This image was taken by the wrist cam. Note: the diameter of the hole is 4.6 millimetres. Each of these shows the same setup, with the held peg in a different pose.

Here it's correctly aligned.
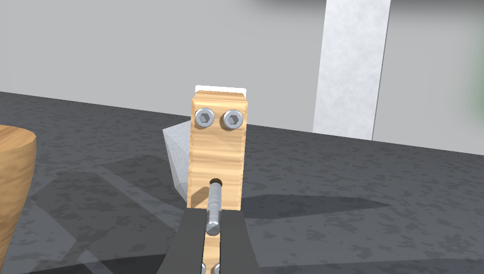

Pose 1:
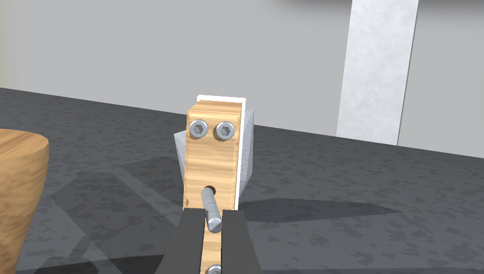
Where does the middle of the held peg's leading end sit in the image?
(206,193)

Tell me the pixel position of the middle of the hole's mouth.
(209,191)

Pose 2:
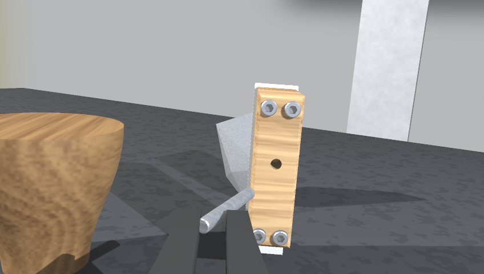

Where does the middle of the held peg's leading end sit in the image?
(249,193)

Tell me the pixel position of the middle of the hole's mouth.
(276,164)

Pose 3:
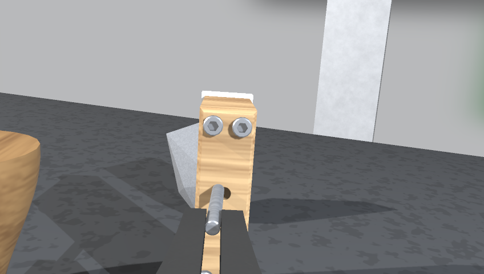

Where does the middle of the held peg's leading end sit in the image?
(218,189)

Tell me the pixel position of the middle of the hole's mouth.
(223,193)

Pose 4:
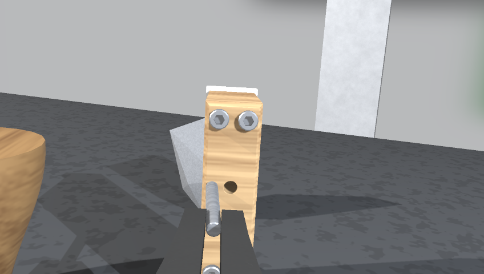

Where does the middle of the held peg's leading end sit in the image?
(211,186)

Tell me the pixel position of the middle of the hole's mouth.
(230,187)

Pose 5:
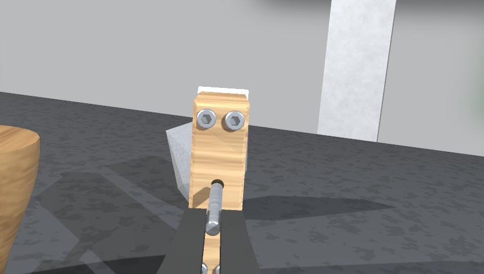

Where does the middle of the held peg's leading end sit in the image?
(216,188)

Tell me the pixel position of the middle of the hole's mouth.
(217,185)
